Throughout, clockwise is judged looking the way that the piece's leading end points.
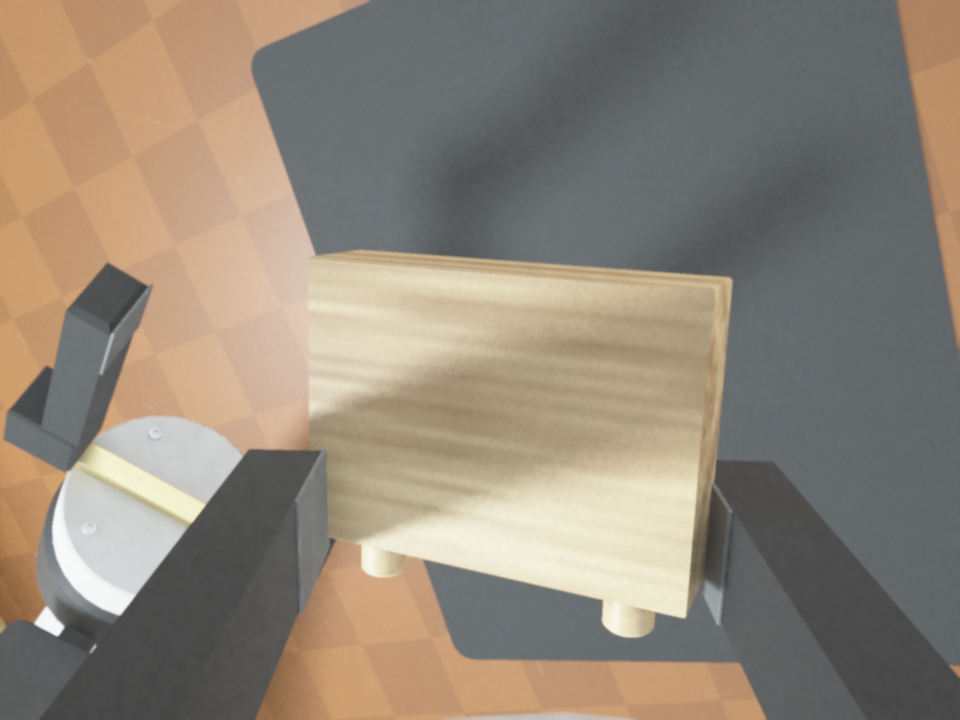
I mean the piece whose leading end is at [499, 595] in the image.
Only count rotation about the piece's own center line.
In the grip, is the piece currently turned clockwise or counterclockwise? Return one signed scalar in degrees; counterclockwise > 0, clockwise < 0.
-23.4

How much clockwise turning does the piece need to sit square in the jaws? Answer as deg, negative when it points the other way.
-23.4
